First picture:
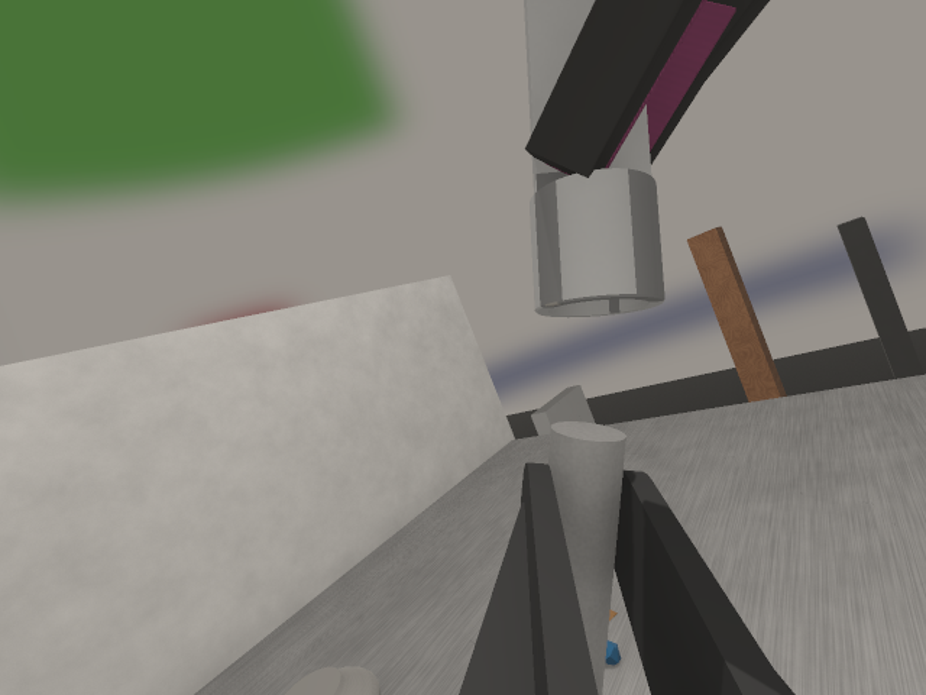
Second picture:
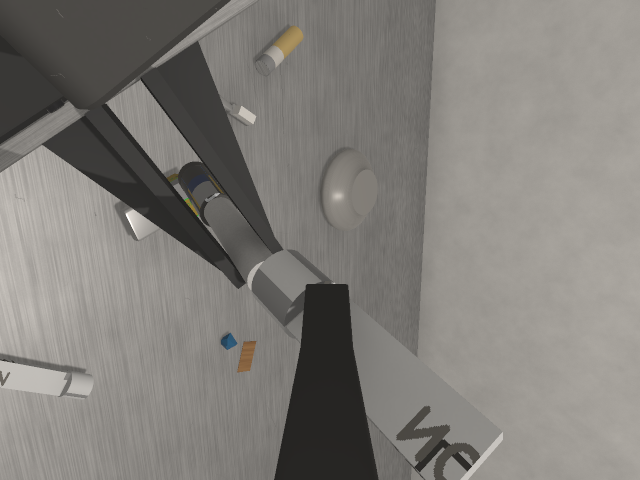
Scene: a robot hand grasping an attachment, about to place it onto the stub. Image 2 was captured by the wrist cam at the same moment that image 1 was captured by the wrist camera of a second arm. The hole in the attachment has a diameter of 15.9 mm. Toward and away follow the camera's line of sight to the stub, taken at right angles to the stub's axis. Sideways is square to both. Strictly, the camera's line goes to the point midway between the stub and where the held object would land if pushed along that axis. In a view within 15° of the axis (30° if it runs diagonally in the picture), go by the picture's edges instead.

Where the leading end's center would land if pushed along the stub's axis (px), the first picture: (584, 456)
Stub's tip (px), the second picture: (266, 277)
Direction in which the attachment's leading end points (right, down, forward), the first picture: [0.04, 1.00, -0.08]
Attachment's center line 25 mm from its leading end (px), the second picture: (326, 323)
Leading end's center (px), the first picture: (597, 308)

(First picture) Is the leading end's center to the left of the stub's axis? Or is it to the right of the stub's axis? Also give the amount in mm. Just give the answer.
0.2 mm left

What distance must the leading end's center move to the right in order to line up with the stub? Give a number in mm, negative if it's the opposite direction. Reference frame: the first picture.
0.2
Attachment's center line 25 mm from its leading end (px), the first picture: (588, 161)

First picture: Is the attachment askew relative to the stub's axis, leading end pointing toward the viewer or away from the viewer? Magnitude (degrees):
7 deg toward

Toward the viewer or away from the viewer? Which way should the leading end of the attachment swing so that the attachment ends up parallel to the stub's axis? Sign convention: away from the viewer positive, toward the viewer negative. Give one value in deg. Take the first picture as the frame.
7
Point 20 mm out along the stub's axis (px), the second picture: (286, 306)

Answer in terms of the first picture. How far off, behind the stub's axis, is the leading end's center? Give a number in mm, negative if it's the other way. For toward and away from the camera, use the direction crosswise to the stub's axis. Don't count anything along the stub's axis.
-17.7

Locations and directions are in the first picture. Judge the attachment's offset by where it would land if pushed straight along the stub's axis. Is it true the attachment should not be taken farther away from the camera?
No
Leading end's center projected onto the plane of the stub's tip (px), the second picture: (252, 241)
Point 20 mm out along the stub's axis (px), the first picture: (596, 334)
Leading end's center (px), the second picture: (278, 276)

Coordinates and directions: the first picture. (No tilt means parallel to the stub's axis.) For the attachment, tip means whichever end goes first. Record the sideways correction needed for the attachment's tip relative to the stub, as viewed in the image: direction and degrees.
Left, 8°

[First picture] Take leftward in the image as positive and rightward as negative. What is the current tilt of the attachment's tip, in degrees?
-8°
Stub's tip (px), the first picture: (587, 430)

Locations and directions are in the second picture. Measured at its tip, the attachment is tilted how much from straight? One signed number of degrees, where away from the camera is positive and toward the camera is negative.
-8°
